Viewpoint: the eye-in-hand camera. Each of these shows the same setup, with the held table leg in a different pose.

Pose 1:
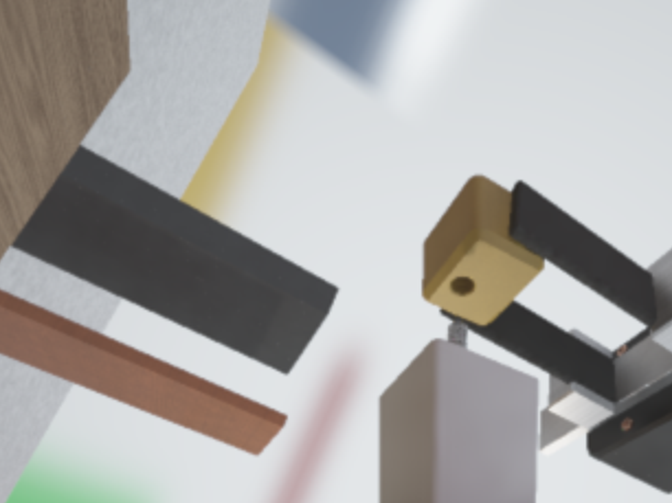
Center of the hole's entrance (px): [462, 286]
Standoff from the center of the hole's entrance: 15 mm

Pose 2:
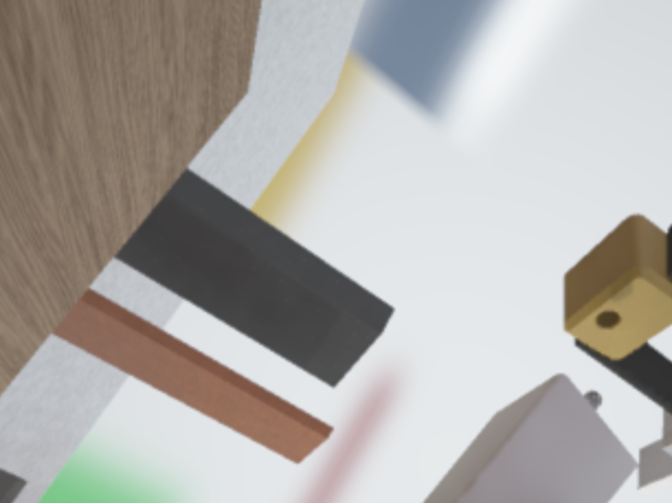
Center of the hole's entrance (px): [608, 320]
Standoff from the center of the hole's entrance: 21 mm

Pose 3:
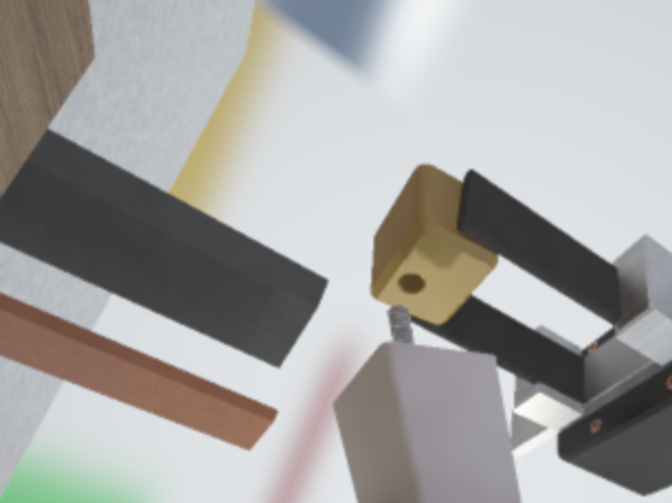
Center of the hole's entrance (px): [411, 283]
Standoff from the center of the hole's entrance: 10 mm

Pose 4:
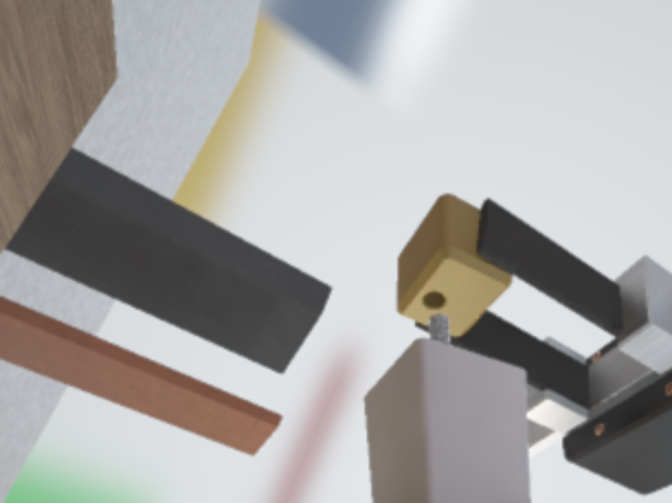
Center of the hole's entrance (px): [434, 300]
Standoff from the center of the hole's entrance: 16 mm
